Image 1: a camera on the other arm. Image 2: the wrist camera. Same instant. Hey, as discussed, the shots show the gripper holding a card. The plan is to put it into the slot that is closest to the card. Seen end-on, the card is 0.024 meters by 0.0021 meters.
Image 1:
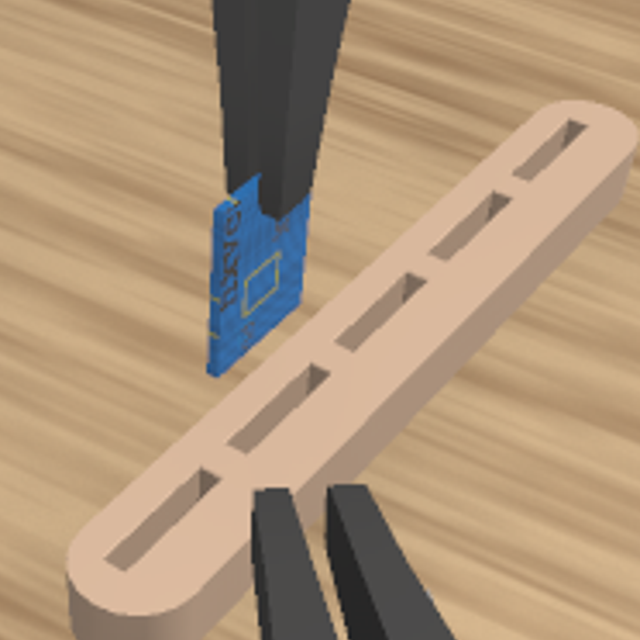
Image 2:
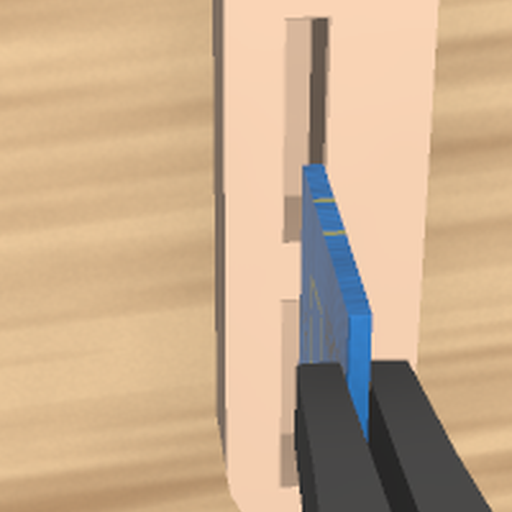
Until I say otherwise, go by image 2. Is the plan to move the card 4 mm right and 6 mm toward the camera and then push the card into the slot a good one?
Yes. It's already straight, so go ahead.
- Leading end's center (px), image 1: [254, 339]
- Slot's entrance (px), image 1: [279, 406]
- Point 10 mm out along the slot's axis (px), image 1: [283, 363]
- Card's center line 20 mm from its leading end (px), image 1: [261, 239]
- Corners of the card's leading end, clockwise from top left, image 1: [206, 374], [290, 300], [300, 305], [217, 380]
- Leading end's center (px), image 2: [310, 270]
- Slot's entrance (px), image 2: [305, 135]
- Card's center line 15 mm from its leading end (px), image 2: [330, 341]
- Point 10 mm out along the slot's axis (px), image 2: [317, 172]
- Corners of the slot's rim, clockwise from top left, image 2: [286, 20], [328, 19], [322, 242], [283, 244]
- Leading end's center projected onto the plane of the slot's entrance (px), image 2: [288, 193]
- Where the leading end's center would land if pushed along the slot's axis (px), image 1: [248, 423]
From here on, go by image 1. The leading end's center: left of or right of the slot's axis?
Left
